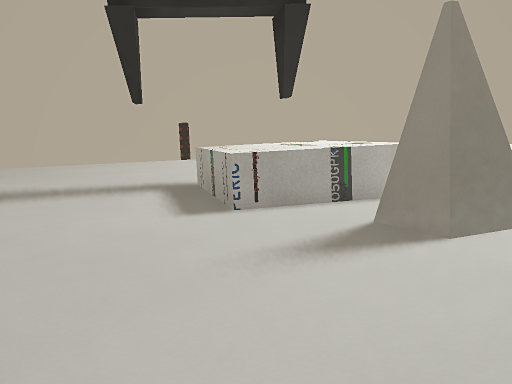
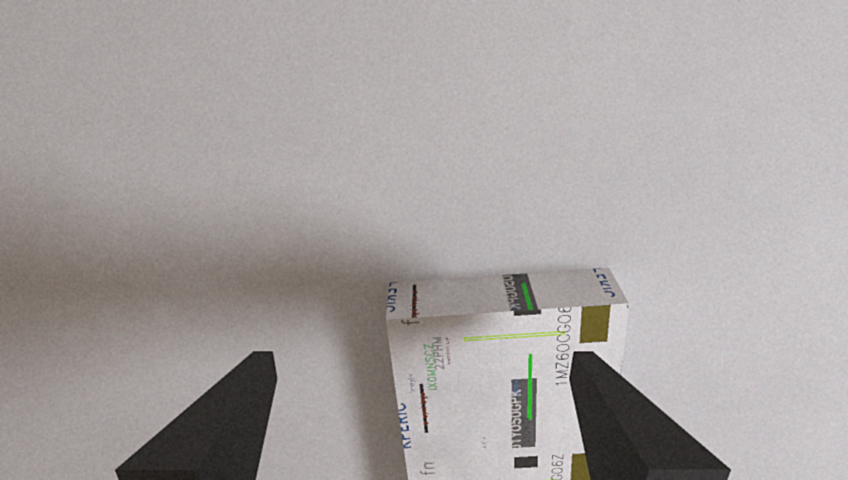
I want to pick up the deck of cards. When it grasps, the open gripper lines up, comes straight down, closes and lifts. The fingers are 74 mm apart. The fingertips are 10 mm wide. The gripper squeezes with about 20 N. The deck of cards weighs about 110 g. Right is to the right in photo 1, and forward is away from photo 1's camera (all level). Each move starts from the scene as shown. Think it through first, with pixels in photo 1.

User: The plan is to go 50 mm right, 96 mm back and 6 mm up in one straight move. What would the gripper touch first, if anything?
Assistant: Path of the gripper's tip: (213, 100) to (334, 60)
Height above the table: 44 mm to 50 mm
Nothing is in the way.
Answer: Nothing

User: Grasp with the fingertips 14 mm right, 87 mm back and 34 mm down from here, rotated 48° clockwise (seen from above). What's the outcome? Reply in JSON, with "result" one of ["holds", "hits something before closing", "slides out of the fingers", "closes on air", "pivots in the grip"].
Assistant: Open fingertips: (169, 177) and (320, 182)
Their height above the table: 9 mm
Way in: clear.
The fingers overlap it by 11 mm from their tips.
They meet a corner or a slope.
That's too steep for friction to hold.
Answer: {"result": "slides out of the fingers"}

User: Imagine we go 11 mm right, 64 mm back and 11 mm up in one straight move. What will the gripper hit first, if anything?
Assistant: Path of the gripper's tip: (213, 100) to (225, 63)
Height above the table: 44 mm to 55 mm
Nothing is in the way.
Answer: Nothing
